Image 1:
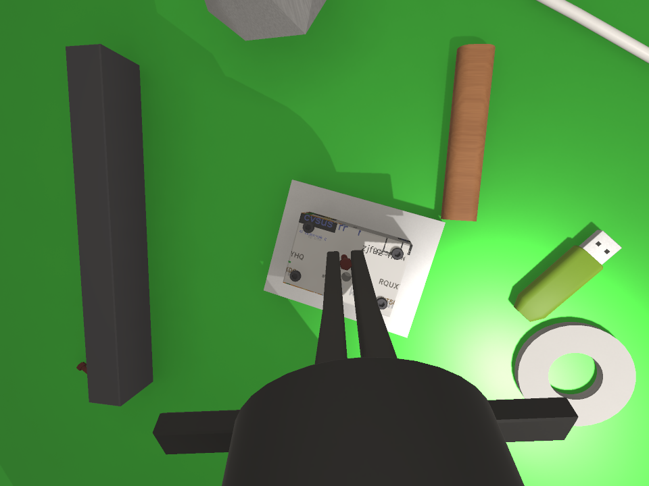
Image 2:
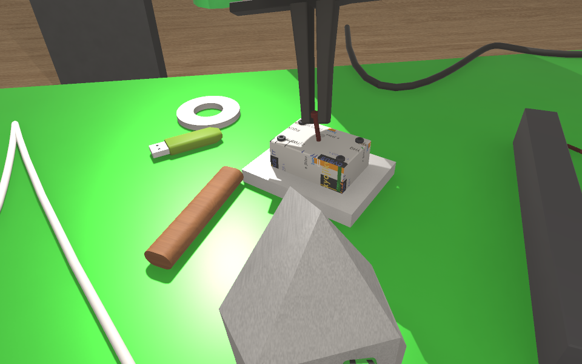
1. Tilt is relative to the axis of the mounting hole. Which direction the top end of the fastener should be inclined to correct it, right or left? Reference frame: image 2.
It should be inclined to the right.
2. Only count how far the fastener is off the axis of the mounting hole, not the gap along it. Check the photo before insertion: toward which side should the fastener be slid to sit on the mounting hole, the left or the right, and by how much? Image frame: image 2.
The right, 1.6 mm
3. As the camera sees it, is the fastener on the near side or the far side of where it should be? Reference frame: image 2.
the near side
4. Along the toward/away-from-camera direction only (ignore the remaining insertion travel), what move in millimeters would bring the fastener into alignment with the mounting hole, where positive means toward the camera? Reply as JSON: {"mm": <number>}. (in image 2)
{"mm": -9.4}
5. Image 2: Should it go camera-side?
No.
